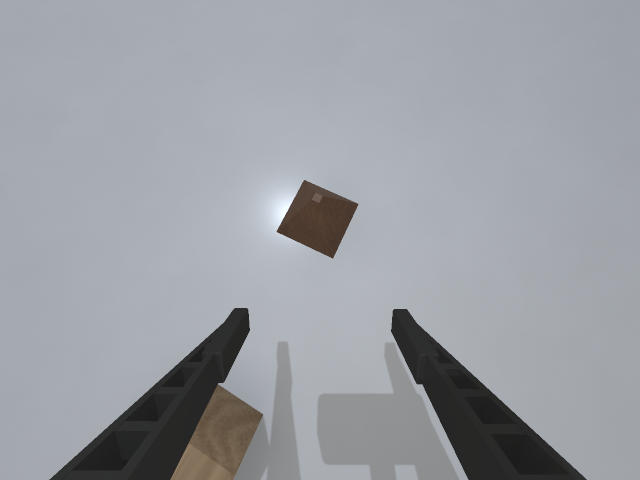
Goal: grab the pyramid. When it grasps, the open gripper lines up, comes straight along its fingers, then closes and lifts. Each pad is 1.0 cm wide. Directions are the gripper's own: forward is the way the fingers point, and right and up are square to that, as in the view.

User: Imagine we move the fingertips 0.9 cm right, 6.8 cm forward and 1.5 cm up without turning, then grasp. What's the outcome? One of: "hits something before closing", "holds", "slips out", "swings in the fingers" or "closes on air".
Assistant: closes on air

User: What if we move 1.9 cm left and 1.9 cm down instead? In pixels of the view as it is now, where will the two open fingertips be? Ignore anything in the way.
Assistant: (214, 353) and (351, 354)
